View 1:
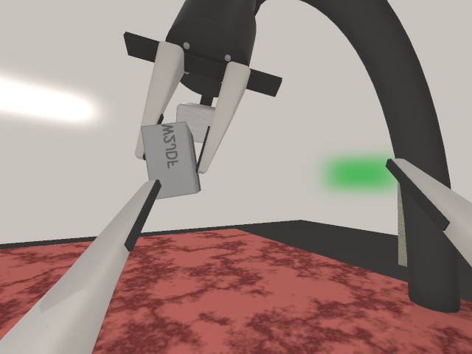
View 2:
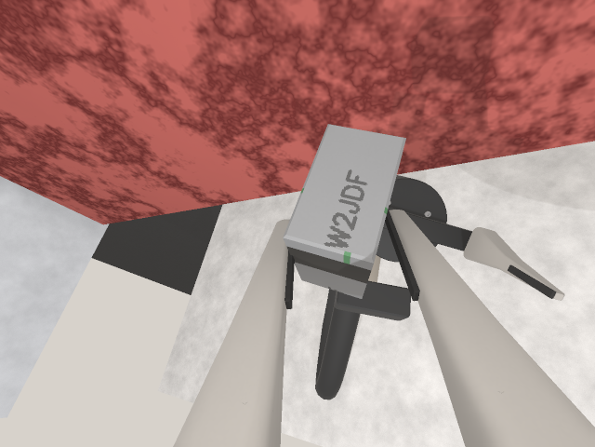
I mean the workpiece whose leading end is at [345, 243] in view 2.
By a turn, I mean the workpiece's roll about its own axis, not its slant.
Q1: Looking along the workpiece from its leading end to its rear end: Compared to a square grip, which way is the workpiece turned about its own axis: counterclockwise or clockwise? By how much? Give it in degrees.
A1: 22° counterclockwise
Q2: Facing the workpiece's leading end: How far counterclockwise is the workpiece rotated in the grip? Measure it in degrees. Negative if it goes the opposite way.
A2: 22
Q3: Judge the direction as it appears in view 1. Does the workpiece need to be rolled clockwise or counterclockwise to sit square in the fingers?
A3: Clockwise
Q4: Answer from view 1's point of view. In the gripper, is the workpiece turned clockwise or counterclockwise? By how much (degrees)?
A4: 22° counterclockwise
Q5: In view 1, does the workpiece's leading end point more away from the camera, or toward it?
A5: Toward
